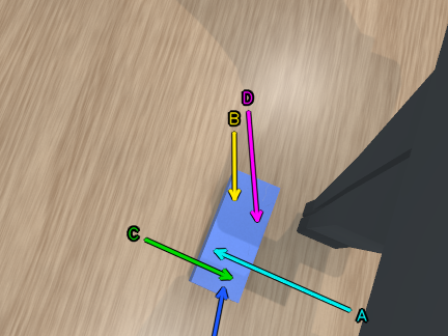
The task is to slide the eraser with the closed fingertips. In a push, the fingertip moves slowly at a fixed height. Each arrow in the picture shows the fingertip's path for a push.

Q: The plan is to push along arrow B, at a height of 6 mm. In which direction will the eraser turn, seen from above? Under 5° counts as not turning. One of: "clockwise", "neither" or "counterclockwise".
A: neither

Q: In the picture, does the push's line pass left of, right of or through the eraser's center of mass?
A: Through it

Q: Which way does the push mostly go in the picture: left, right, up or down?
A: down
